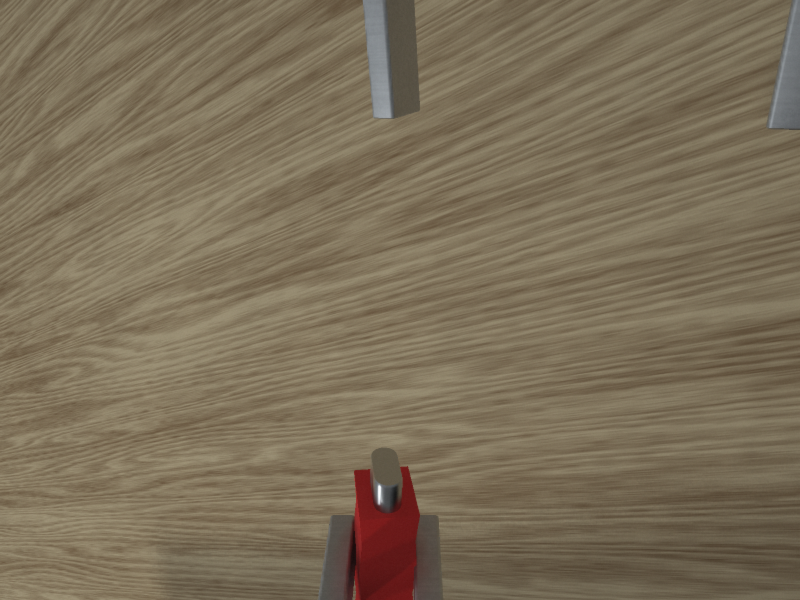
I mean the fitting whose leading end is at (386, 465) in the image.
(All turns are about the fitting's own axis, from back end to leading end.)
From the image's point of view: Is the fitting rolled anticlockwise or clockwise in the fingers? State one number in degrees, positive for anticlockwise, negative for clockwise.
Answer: 9

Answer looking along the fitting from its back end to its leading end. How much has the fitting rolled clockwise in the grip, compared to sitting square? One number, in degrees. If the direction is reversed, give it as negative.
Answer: 9

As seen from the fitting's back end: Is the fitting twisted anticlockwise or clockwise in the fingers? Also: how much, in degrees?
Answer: 9° clockwise
